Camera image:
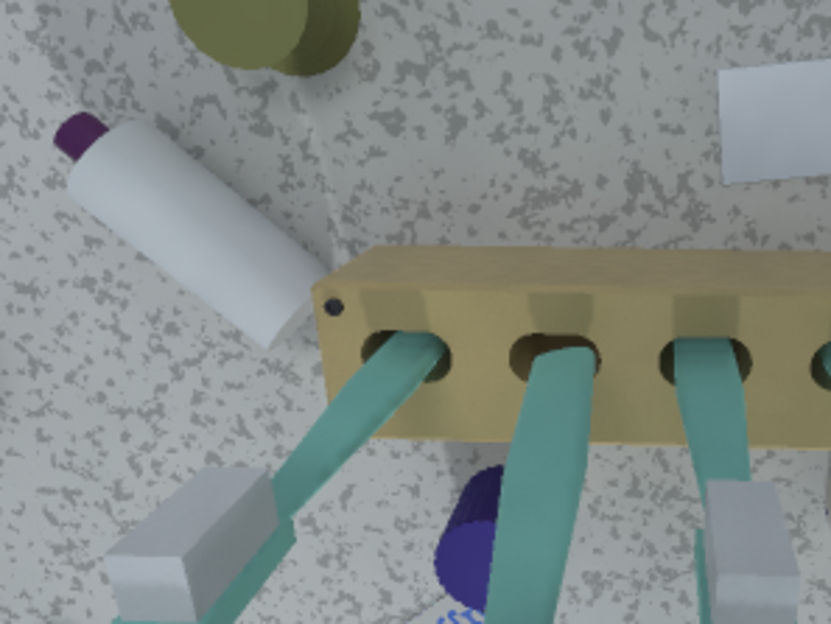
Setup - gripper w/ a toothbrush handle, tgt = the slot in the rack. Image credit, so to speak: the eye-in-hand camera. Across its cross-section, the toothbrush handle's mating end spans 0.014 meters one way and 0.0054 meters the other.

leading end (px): (564, 355)
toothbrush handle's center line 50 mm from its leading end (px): (546, 460)
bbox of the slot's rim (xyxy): [508, 333, 600, 385]
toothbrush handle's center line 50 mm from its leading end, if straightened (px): (531, 457)
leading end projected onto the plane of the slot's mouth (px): (565, 354)
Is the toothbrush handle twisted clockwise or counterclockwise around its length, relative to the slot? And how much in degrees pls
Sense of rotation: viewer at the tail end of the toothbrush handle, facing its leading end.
counterclockwise, 12.0 degrees
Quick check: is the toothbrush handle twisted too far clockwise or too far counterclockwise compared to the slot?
counterclockwise
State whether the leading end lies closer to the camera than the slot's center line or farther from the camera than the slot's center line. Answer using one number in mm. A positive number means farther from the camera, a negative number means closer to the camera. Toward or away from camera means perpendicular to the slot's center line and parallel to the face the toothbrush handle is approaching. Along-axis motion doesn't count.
-2
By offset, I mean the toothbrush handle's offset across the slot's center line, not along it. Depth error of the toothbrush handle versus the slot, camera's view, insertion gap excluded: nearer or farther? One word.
nearer
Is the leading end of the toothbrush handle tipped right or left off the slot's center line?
left
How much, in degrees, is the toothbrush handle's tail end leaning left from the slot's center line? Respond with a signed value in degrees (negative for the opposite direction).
-2.9
